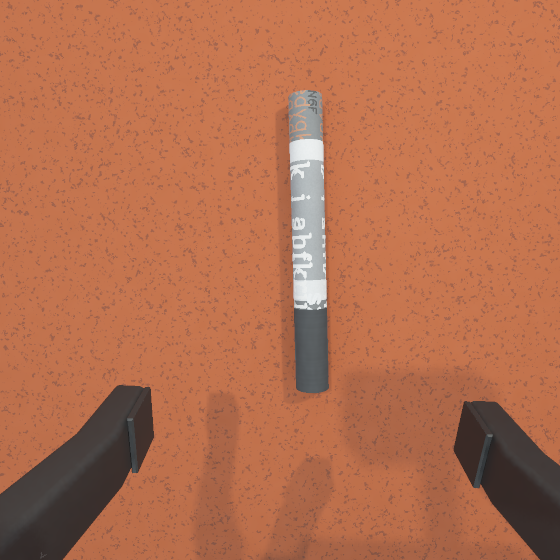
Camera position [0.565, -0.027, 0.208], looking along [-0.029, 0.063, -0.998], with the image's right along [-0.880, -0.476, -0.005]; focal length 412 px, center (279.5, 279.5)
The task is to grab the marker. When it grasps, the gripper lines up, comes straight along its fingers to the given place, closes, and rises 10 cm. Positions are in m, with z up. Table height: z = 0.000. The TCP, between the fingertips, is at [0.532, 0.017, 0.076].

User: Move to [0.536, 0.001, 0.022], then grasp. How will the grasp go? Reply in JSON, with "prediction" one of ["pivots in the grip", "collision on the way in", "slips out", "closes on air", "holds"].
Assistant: {"prediction": "closes on air"}

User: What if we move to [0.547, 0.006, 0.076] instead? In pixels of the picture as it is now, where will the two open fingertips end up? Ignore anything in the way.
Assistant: [127, 359] and [435, 373]

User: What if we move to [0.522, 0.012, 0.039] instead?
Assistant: [207, 377] and [446, 388]

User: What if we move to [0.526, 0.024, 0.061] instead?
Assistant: [171, 419] and [444, 431]

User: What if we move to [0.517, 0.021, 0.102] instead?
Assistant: [166, 489] and [541, 505]

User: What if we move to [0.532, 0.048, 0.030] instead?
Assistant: [154, 430] and [378, 439]

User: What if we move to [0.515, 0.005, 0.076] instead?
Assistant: [217, 402] and [523, 416]

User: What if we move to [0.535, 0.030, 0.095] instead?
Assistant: [103, 470] and [453, 486]

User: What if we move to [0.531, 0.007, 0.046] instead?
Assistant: [191, 361] and [441, 372]
